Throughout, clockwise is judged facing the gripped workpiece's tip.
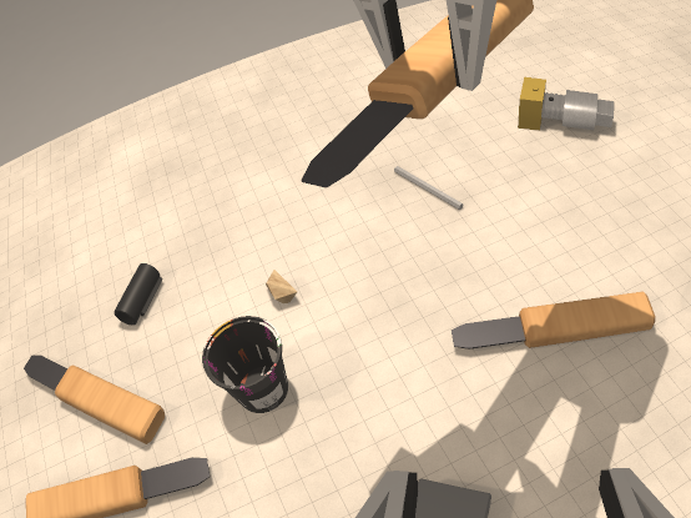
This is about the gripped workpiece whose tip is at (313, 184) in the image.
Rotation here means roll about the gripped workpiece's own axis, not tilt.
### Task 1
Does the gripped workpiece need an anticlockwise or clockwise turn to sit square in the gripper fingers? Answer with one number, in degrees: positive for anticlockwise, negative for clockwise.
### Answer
-9.7

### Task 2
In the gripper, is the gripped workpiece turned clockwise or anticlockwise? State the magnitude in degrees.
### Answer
9.7° anticlockwise
